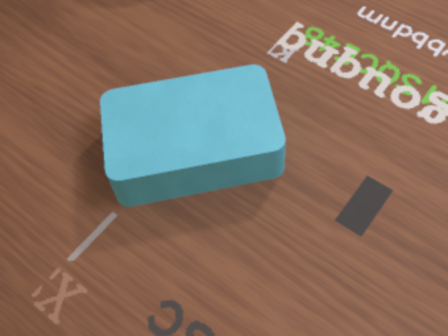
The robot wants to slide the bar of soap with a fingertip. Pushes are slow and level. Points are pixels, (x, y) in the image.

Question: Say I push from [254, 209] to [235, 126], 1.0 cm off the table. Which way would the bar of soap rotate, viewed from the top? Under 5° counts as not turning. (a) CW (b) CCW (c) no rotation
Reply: b
